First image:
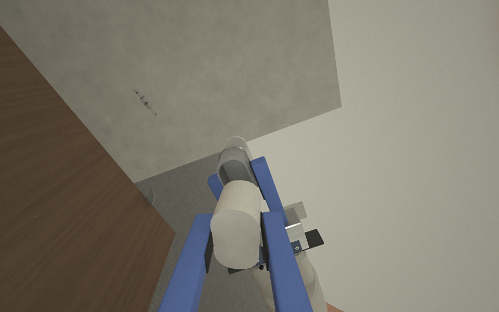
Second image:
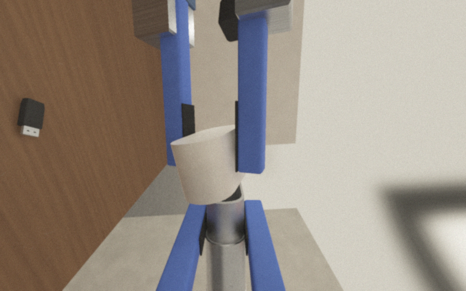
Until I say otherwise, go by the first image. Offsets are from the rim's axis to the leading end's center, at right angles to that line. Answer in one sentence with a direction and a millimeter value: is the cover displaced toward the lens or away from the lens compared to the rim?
It is displaced 14.8 mm away from the lens.
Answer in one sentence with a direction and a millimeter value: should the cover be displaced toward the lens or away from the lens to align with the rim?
It should be displaced 14.8 mm toward the lens.
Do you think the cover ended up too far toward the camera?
No
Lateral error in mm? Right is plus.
3.2 mm
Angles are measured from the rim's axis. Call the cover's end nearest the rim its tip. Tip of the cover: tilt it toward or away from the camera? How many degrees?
Away, 9°
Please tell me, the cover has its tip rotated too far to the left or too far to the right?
Too far to the right.
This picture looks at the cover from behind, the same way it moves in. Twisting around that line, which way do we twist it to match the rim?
Counterclockwise.
